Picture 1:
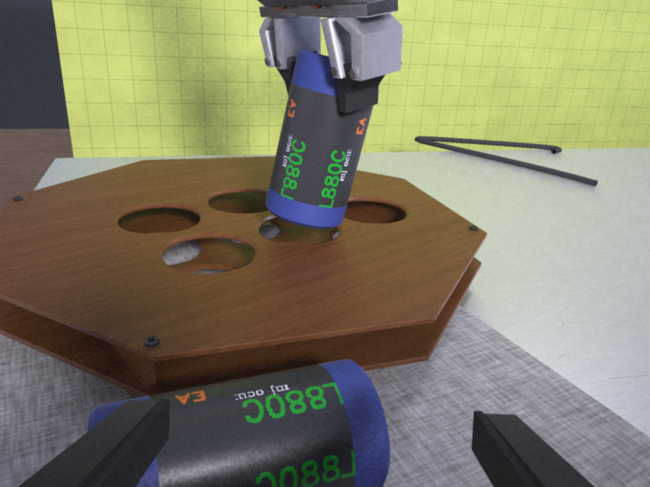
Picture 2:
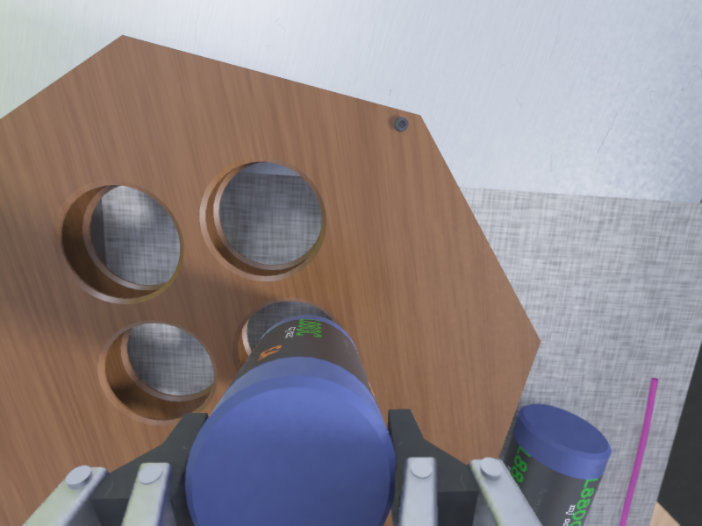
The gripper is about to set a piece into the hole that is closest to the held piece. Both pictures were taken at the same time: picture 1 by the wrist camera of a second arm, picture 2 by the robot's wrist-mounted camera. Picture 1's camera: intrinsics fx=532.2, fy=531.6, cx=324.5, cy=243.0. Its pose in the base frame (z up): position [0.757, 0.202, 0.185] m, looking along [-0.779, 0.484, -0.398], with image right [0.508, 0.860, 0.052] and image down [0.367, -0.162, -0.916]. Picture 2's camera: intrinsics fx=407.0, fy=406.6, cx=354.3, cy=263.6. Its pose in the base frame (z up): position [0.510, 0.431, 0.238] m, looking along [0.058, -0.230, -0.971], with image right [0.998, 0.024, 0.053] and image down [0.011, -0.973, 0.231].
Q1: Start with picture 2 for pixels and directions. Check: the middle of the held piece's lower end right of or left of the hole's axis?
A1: right
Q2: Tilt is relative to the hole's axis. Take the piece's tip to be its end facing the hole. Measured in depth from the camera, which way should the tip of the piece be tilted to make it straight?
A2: Toward the camera
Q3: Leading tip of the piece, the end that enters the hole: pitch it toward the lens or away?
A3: Toward the lens
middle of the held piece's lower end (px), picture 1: x=303, y=215
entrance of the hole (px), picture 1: x=299, y=227
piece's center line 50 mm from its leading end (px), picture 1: x=323, y=131
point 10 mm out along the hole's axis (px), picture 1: x=299, y=212
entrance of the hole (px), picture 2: x=291, y=352
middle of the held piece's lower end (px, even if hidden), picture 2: x=305, y=367
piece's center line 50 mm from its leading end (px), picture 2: x=300, y=412
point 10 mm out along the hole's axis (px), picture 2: x=288, y=362
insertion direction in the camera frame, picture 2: [-0.05, -0.23, 0.97]
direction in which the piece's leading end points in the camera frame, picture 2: [-0.09, -0.03, 1.00]
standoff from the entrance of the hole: 11 mm
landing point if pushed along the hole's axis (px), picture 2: x=307, y=355
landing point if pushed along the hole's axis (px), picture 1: x=302, y=232
